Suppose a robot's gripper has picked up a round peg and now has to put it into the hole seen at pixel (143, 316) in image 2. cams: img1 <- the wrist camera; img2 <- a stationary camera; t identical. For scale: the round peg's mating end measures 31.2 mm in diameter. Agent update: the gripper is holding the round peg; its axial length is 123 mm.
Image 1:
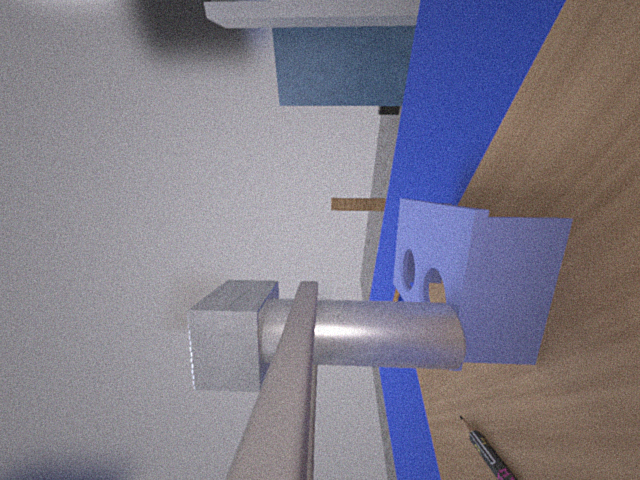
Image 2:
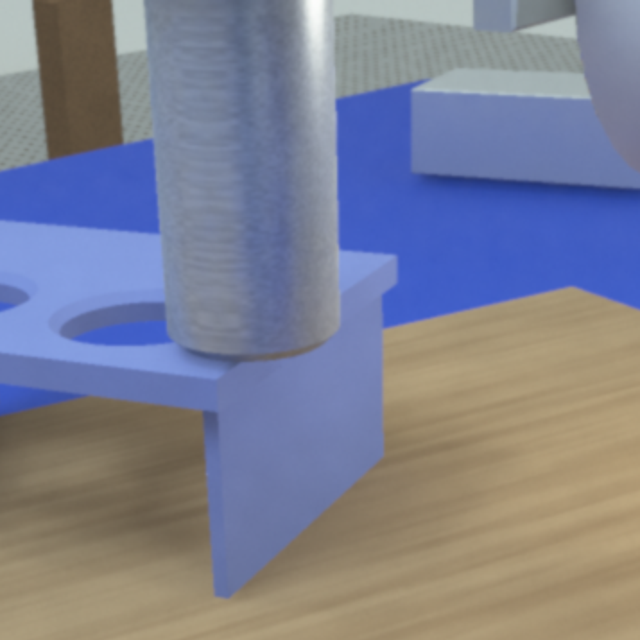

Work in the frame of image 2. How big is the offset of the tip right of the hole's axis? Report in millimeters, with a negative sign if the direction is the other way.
+20.3
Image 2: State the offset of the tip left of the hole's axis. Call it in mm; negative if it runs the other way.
-20.3
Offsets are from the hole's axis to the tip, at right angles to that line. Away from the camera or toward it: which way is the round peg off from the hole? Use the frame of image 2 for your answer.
toward
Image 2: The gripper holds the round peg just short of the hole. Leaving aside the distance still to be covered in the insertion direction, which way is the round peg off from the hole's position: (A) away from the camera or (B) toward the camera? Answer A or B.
B
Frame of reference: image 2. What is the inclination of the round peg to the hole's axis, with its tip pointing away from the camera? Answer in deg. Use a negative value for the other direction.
0
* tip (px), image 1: (450, 334)
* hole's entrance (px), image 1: (430, 294)
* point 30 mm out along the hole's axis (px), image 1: (382, 292)
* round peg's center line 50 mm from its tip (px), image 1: (351, 331)
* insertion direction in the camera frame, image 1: [1.00, 0.02, -0.03]
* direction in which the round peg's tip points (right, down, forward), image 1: [1.00, 0.02, -0.03]
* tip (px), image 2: (253, 337)
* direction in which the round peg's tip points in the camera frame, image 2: [0.04, 0.87, 0.49]
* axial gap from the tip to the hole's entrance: 1.2 mm
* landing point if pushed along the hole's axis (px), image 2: (254, 344)
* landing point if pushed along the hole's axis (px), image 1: (452, 334)
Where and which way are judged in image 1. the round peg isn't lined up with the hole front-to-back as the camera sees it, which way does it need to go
back, away from the camera
